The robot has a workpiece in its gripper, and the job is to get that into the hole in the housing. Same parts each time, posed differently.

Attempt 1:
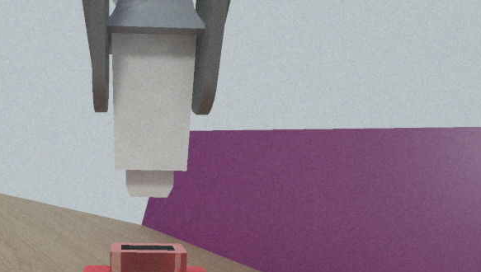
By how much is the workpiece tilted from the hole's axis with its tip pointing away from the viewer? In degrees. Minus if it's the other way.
0
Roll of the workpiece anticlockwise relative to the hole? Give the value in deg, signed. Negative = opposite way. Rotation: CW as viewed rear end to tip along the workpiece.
0
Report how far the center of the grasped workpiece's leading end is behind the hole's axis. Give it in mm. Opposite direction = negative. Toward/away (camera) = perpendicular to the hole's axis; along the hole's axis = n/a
0.0
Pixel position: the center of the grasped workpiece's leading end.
(148, 196)

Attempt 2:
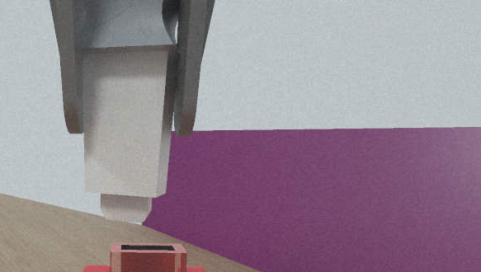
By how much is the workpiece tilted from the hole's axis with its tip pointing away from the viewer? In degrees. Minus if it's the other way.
2
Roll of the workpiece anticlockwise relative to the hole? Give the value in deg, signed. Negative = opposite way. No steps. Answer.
-18
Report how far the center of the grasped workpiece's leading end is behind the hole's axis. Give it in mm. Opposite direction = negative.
-3.3
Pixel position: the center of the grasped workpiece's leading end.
(125, 220)

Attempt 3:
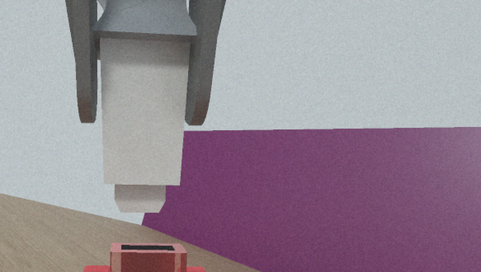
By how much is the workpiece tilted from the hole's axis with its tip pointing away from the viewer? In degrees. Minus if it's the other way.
0
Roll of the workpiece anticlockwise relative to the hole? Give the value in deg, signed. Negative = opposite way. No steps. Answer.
3
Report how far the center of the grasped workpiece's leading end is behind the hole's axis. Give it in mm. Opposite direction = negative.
-4.5
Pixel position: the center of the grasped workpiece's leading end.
(139, 211)

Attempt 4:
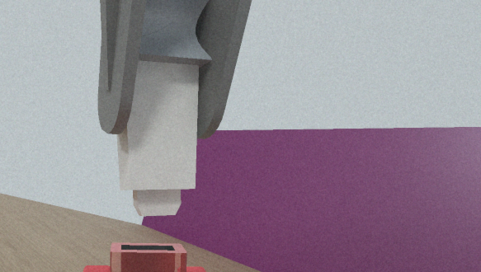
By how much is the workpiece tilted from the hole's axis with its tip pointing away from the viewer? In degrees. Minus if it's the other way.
-4
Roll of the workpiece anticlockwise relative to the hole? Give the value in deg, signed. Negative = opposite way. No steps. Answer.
14
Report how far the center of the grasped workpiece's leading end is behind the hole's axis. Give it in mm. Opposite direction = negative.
2.2
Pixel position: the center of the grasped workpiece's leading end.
(157, 215)

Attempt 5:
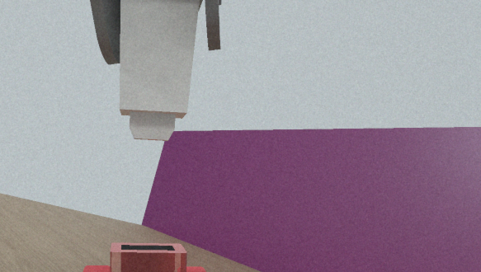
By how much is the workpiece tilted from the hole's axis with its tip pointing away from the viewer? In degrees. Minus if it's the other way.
0
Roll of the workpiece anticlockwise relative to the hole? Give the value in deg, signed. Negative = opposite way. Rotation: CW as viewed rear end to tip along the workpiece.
-2
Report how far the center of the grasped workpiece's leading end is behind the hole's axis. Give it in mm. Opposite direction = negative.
5.0
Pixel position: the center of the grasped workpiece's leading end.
(151, 139)

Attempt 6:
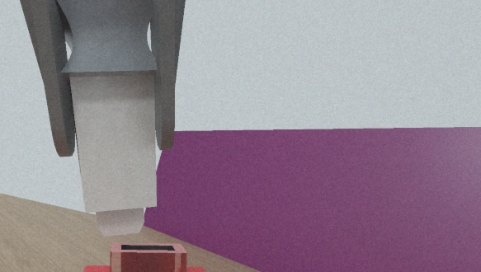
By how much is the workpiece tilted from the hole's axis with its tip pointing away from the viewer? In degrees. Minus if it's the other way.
0
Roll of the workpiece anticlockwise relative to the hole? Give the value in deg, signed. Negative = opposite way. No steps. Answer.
8
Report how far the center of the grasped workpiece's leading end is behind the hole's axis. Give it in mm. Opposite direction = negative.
-0.4
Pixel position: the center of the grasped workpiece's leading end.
(121, 233)

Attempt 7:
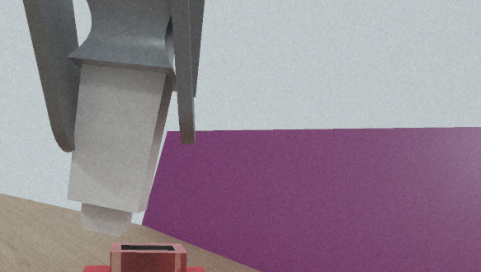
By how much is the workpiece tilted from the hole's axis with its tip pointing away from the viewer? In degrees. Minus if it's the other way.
0
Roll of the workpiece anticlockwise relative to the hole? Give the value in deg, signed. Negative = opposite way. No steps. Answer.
-15
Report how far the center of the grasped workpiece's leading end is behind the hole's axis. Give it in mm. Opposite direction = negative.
-3.1
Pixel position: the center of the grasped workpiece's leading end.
(103, 232)
